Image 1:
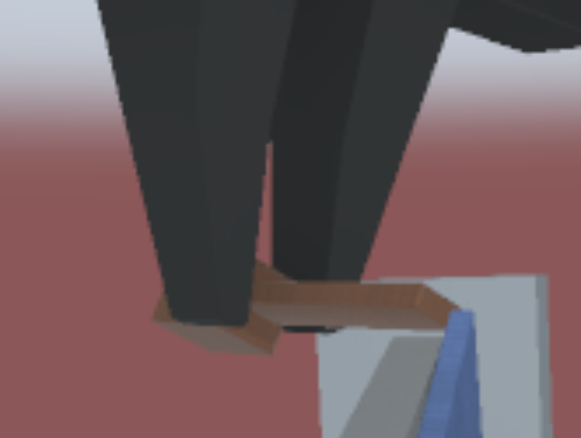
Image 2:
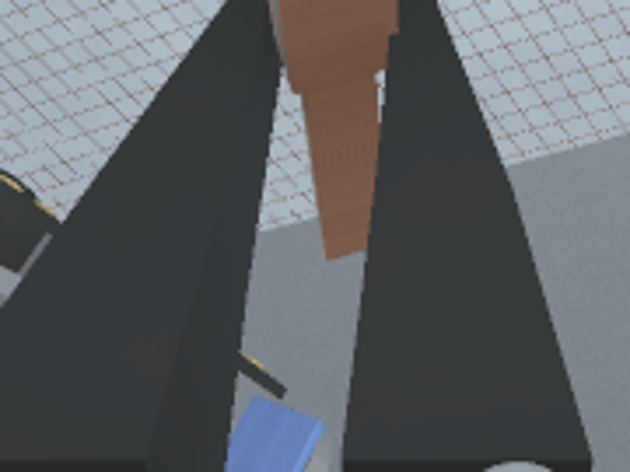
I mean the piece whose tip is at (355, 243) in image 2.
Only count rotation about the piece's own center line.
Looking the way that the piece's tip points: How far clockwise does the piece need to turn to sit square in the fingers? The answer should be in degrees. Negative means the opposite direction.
19.9

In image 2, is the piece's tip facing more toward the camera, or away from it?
Away

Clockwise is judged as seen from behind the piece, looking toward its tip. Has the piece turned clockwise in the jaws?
No

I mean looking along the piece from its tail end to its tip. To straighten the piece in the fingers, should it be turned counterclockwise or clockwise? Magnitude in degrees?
Clockwise, 19.9°
